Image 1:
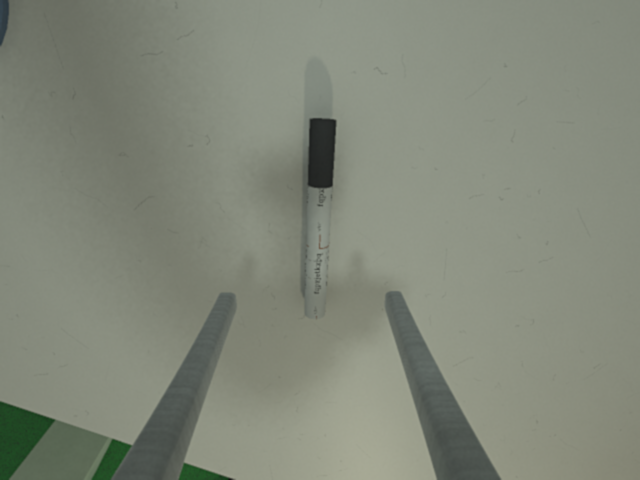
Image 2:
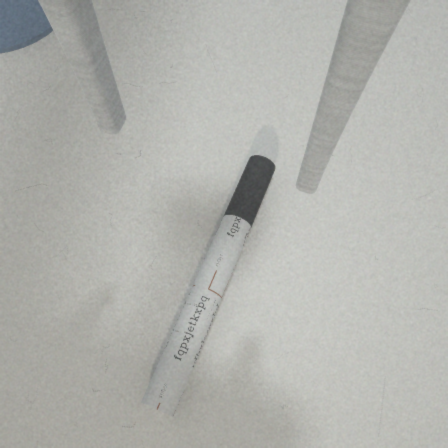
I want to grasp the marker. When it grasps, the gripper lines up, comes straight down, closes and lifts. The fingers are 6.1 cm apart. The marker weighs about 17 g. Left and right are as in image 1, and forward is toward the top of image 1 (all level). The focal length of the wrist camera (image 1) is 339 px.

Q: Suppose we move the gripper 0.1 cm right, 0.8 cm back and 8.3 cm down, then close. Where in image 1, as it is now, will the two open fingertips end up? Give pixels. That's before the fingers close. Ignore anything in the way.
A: (266, 237) and (360, 236)

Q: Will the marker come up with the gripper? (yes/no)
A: no

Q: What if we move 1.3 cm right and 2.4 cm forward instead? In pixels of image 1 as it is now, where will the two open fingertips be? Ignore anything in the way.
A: (263, 248) and (422, 247)

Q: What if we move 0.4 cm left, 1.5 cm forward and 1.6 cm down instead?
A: (231, 251) and (371, 250)

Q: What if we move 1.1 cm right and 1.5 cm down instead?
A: (269, 281) and (403, 280)

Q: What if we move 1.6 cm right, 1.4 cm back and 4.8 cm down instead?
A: (285, 272) and (395, 271)

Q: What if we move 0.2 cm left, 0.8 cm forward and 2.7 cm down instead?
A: (243, 254) and (371, 253)

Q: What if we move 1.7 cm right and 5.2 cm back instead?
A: (284, 393) and (412, 391)

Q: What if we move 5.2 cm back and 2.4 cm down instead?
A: (255, 355) and (368, 354)

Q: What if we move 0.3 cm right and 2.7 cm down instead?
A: (255, 269) and (381, 268)
